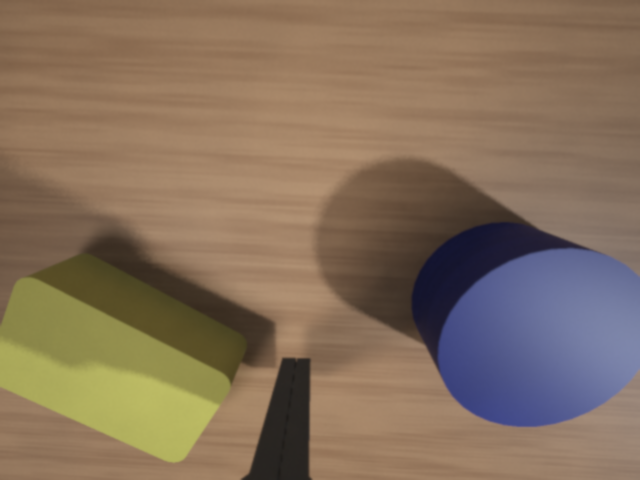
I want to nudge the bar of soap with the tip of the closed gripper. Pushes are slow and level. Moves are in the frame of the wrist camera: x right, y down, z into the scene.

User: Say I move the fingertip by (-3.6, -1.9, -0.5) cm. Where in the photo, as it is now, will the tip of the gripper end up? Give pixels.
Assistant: (201, 337)

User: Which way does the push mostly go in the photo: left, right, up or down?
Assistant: left

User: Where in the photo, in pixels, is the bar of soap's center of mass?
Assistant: (128, 358)

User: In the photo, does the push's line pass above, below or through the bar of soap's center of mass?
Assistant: Above it

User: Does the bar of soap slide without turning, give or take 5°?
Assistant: No
